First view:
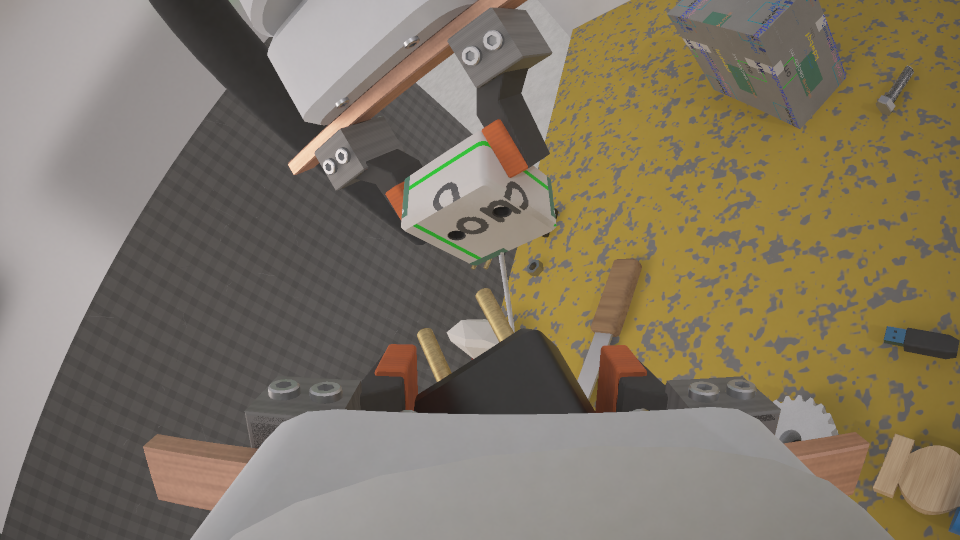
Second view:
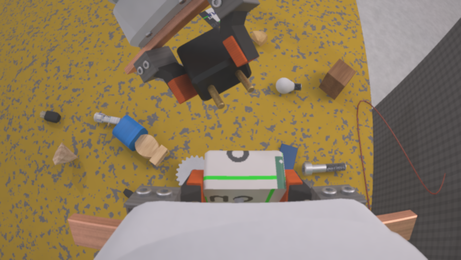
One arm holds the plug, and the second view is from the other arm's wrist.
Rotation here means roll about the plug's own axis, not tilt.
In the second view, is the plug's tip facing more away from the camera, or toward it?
Toward
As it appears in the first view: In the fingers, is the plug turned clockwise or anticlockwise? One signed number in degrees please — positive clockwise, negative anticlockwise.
-26.8
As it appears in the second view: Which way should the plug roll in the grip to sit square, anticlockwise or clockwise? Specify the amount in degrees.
26.8° anticlockwise
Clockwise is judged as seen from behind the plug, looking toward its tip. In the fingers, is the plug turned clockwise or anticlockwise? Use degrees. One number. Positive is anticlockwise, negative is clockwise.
26.8
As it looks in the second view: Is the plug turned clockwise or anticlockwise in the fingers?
Clockwise
